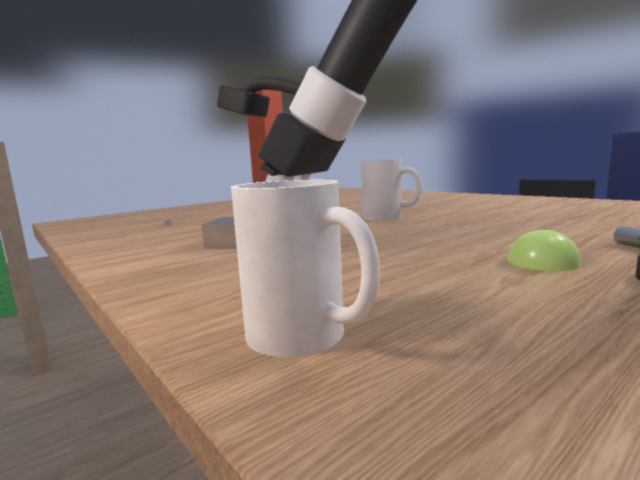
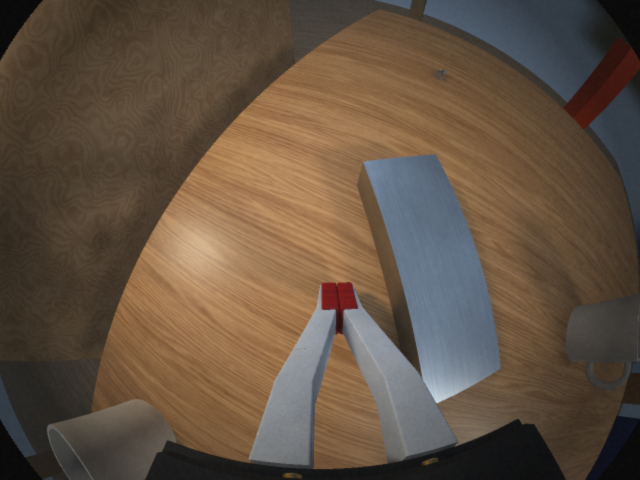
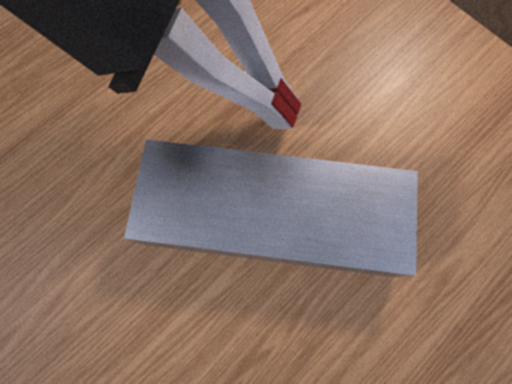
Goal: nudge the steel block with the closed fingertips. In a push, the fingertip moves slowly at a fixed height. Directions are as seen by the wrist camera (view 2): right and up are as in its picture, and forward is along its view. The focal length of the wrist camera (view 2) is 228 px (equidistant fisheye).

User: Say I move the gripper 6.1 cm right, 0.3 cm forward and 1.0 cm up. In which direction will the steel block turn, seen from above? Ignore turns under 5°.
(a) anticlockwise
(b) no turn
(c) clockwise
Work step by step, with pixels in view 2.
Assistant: The push goes from (336, 295) to (419, 276).
In view 2, it goes mostly right.
The center of mass is at (432, 272).
The push's line passes through the center of mass.
Pushing right, through the center of mass, slides it with almost no turn.
Answer: b
